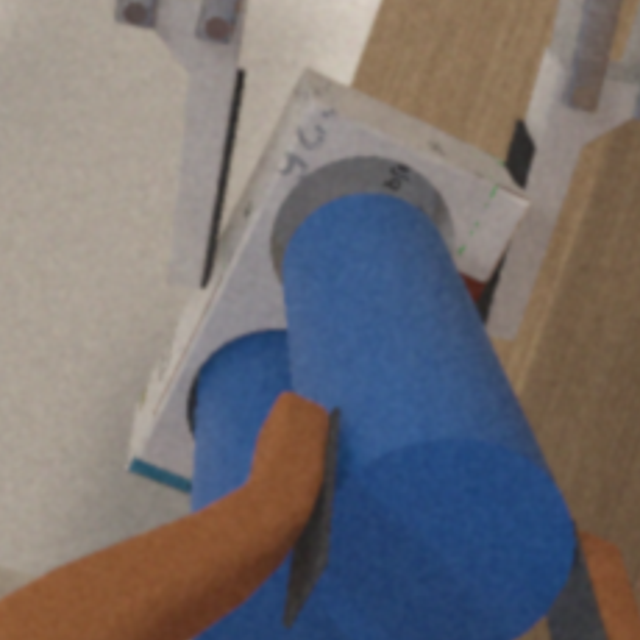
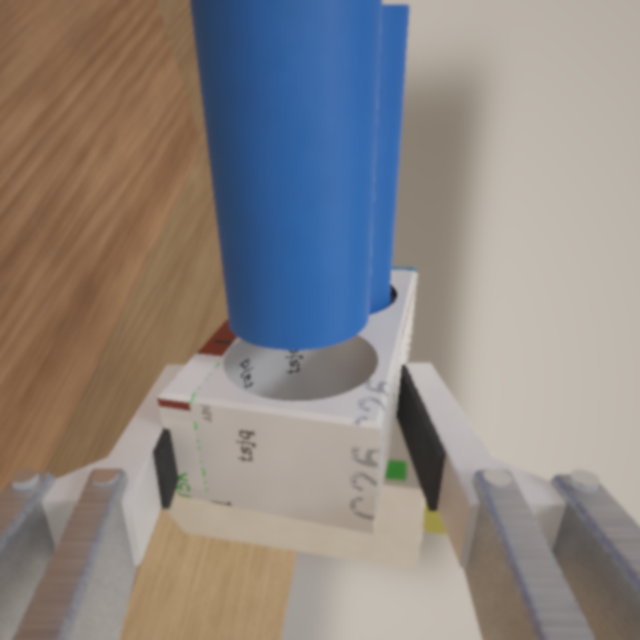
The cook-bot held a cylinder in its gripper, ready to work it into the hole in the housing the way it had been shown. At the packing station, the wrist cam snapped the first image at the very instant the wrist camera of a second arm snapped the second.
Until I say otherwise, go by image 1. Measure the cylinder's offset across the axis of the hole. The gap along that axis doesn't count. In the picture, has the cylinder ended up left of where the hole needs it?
Yes

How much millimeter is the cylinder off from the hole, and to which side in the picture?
0.8 mm to the left

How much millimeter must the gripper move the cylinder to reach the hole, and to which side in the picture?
0.8 mm to the right

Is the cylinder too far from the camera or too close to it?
Too far from the camera, by 2.0 mm.
